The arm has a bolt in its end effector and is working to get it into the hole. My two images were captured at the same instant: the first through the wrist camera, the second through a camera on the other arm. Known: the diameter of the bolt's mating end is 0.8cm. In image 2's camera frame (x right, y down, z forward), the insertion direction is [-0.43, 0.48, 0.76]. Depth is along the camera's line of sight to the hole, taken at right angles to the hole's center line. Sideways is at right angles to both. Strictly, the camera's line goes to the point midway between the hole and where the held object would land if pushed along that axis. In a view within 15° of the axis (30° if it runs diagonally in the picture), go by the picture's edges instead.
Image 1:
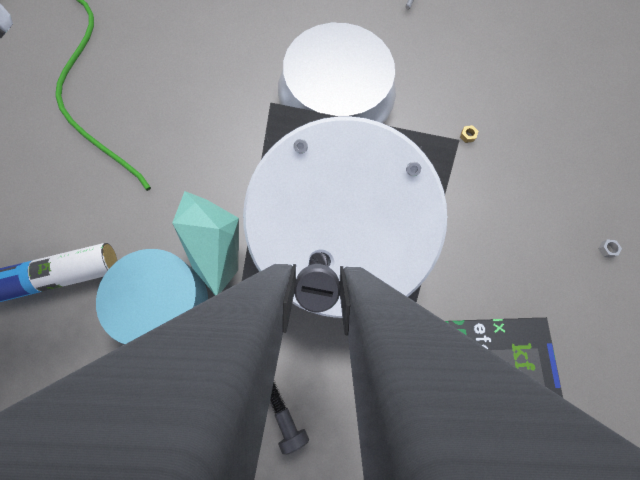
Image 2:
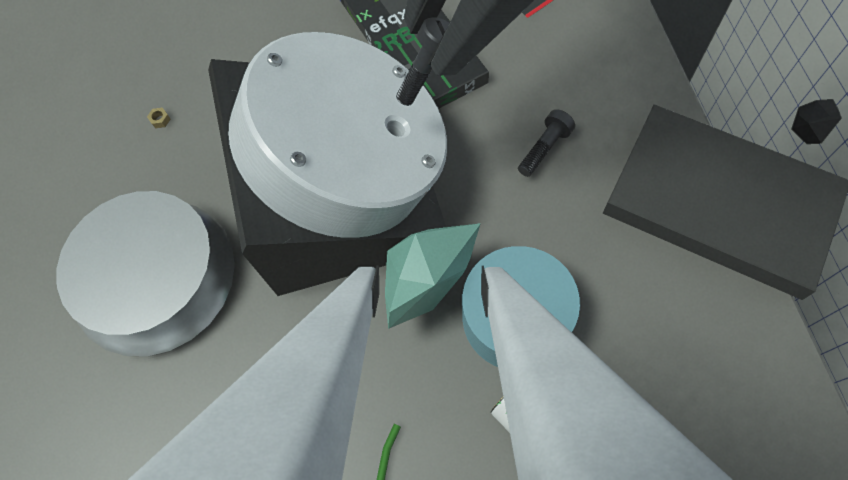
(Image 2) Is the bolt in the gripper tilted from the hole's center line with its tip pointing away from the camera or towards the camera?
Towards
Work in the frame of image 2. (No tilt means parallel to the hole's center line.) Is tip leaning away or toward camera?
toward
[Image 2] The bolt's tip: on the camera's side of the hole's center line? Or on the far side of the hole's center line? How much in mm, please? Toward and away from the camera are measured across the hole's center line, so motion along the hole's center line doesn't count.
4.3 mm to the camera's side
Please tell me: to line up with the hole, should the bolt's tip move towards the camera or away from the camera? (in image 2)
Away
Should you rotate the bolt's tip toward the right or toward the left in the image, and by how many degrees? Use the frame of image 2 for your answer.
Toward the left, 3.1°
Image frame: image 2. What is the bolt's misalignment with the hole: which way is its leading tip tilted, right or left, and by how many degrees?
Right, 3.1 degrees
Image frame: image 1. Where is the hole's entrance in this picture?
[321, 262]
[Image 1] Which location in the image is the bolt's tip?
[318, 261]
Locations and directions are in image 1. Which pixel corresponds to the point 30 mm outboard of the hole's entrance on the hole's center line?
[315, 282]
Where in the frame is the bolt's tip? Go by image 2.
[404, 99]
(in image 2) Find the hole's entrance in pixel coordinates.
[397, 126]
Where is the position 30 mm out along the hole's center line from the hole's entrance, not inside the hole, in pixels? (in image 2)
[426, 82]
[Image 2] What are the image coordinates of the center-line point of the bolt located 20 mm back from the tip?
[423, 64]
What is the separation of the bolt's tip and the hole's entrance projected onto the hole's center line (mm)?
19.3
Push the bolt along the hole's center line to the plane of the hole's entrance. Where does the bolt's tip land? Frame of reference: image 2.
[386, 127]
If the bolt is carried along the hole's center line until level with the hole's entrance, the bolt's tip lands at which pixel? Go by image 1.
[321, 250]
